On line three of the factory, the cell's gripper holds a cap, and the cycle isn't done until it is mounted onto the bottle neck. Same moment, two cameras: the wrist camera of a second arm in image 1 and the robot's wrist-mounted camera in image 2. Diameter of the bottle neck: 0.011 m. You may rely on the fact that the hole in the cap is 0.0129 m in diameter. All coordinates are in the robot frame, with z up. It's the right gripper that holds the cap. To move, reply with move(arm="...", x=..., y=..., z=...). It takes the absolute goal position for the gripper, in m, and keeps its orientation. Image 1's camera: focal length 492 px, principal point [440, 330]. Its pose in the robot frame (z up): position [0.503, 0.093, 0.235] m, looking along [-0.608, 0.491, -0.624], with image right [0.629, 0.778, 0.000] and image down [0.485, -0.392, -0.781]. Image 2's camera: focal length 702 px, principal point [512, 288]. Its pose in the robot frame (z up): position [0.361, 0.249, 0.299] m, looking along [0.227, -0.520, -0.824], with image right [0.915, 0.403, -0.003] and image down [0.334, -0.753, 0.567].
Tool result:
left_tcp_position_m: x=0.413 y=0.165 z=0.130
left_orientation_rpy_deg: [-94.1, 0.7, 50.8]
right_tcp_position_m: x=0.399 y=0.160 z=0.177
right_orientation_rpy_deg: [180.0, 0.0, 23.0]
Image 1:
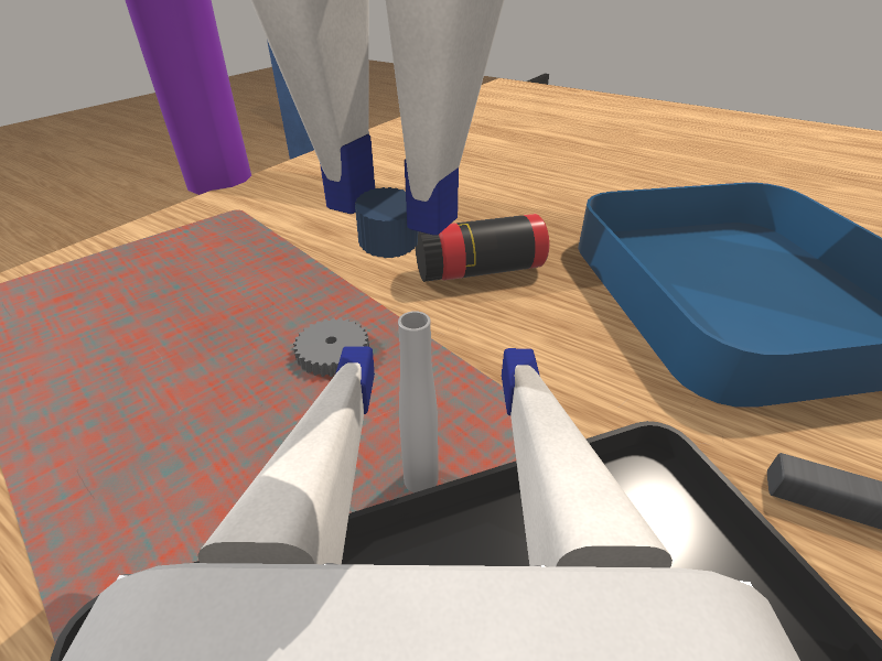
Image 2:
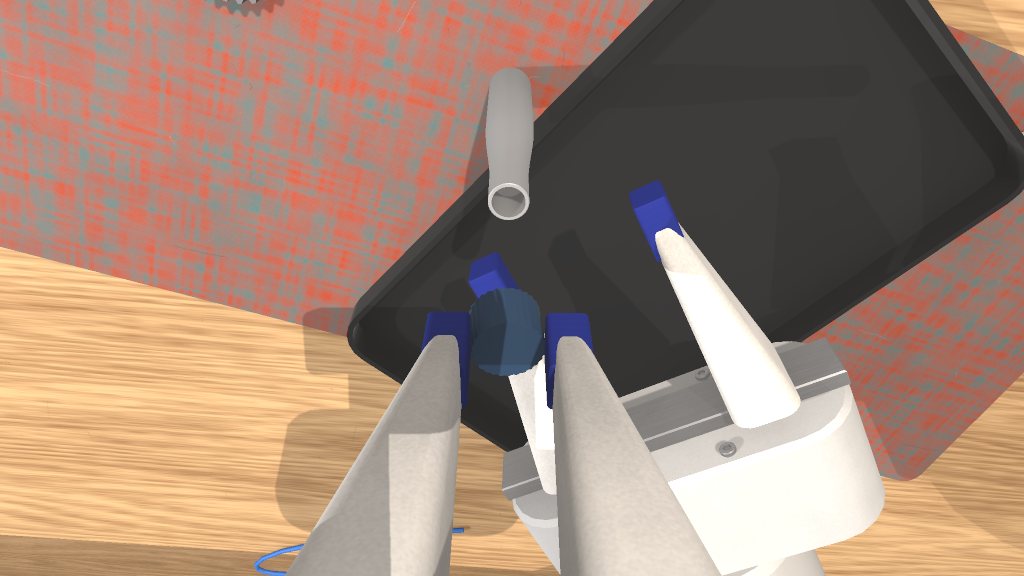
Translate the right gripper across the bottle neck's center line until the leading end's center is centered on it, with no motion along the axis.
move(arm="right", x=0.395, y=0.170, z=0.177)

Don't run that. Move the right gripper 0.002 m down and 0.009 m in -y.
move(arm="right", x=0.399, y=0.151, z=0.175)

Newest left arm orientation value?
[-94.1, 0.7, 50.8]
